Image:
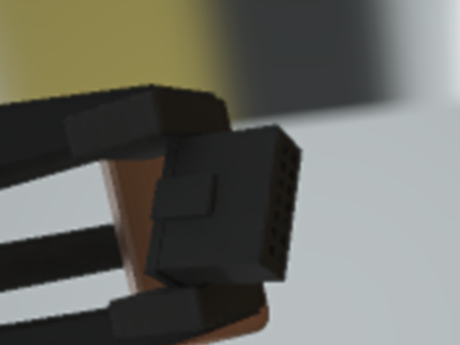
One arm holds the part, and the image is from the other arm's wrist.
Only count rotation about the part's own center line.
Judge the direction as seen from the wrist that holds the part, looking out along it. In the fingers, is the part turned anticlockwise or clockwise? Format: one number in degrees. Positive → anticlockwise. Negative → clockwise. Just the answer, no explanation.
28
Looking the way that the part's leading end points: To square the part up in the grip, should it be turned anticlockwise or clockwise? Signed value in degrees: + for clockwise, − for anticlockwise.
28
